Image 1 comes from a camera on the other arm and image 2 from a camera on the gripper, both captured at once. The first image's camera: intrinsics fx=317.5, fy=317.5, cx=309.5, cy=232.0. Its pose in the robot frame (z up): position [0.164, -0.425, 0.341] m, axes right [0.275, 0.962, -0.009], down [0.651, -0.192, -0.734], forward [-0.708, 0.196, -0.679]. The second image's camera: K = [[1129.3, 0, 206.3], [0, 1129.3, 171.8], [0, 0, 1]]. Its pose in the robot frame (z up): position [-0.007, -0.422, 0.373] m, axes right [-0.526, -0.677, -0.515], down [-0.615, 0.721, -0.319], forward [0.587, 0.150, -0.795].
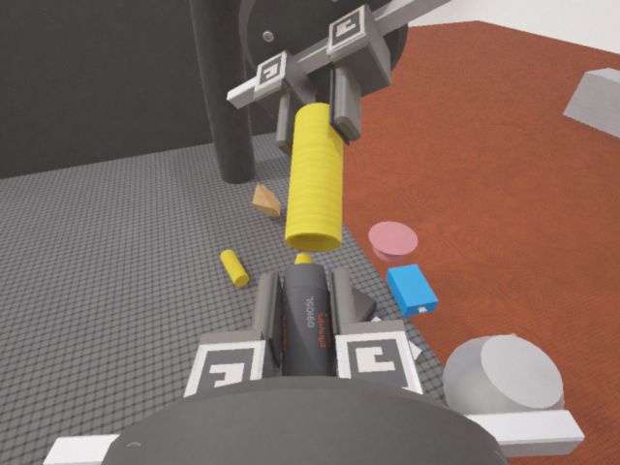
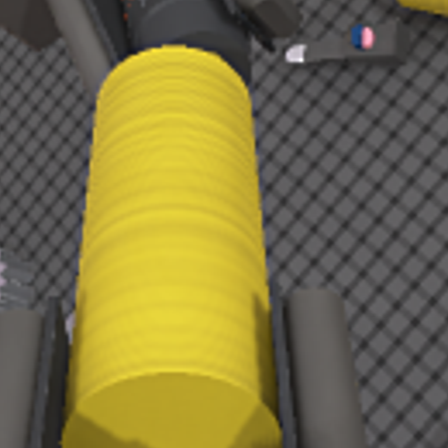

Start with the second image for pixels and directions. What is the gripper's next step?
Swing the held pen cap's tail end 7 deg to the right, pivoting on its leading end. Shift the held pen cap 4.6 mm to the right and 1.3 mm further from the camera. Then slide it straight on.
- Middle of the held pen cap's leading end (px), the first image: (313, 243)
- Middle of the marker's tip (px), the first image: (303, 255)
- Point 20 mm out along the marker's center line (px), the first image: (301, 207)
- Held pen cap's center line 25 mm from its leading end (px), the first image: (316, 182)
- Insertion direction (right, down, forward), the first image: [0.05, 0.90, -0.43]
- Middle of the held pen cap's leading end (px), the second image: (174, 112)
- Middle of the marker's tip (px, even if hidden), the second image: (206, 98)
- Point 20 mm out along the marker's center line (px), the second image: (231, 188)
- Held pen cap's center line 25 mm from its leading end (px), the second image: (173, 236)
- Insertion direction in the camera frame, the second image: [-0.15, -0.59, 0.79]
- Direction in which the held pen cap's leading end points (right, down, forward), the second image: [-0.02, -0.60, 0.80]
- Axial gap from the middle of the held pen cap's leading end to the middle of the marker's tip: 3.2 mm
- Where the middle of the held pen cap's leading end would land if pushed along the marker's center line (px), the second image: (171, 99)
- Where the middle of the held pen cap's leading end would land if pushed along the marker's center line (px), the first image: (313, 251)
